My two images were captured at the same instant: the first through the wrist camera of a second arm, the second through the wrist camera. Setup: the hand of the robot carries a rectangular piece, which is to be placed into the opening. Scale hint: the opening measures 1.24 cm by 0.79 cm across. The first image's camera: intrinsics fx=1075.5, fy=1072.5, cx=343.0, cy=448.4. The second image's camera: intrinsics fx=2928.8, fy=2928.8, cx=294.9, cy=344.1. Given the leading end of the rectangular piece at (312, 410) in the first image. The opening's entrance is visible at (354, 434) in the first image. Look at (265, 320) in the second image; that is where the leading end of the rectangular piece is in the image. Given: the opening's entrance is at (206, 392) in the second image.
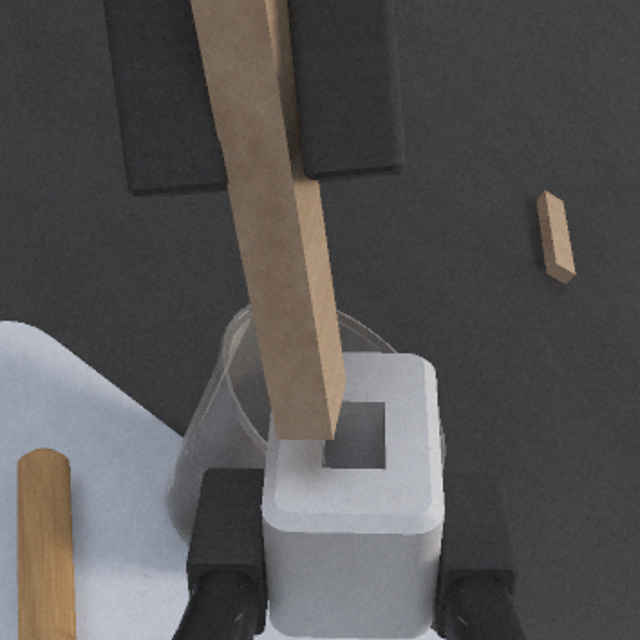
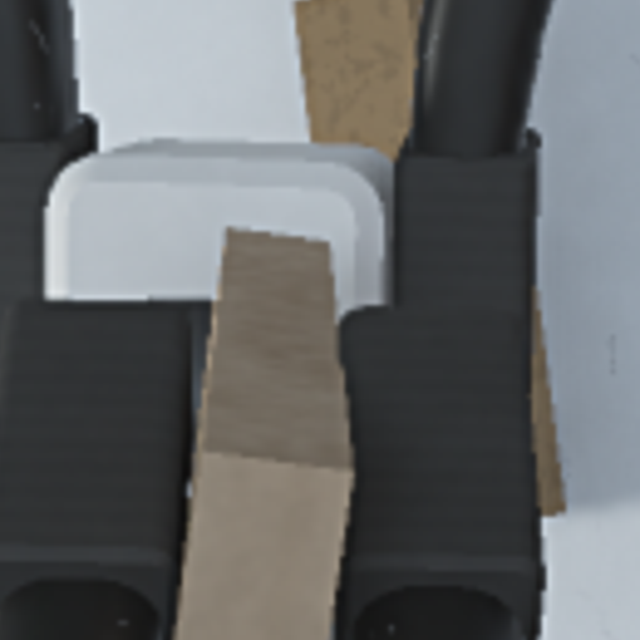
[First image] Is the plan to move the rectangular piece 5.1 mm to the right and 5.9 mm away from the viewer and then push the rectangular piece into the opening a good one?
No. Tilt the rectangular piece's rear end 7° to the right and 5° toward the viewer, pivoting on its tip. Turn it 7° anticlockwise, as seen from its rear end. Then make that move, and guide it straight in.
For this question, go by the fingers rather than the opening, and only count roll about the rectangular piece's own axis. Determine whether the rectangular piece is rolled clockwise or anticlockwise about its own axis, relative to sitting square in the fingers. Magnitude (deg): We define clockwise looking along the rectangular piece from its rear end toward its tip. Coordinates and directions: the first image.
7° clockwise
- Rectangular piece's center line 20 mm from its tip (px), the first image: (288, 262)
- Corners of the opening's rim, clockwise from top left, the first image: (324, 401), (385, 402), (385, 469), (321, 468)
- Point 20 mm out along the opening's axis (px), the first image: (356, 309)
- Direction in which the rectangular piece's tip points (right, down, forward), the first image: [0.11, 0.76, 0.64]
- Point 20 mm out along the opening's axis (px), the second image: (157, 438)
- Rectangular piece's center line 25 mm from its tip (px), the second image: (263, 412)
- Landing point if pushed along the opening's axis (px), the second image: (283, 303)
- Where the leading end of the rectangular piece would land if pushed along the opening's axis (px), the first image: (313, 467)
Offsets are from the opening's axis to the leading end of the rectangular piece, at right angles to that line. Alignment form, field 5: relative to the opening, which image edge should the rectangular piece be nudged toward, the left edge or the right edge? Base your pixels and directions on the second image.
Left edge
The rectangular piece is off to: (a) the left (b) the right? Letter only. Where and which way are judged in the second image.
b
